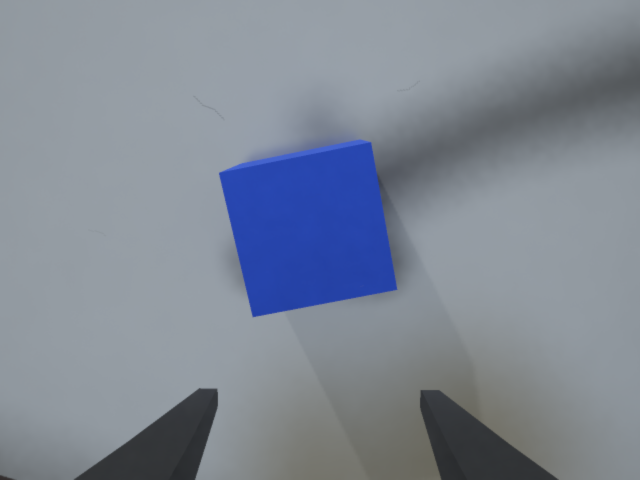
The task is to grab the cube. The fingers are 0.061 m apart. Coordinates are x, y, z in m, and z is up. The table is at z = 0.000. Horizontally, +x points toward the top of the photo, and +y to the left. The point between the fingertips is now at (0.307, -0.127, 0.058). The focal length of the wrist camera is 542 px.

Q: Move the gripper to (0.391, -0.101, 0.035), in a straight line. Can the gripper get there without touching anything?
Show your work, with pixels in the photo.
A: Path of the gripper's tip: (319, 397) to (236, 114)
Height above the table: 0.058 m to 0.035 m
After 0.048 m, a finger hits the cube at (374, 239).
Answer: No.
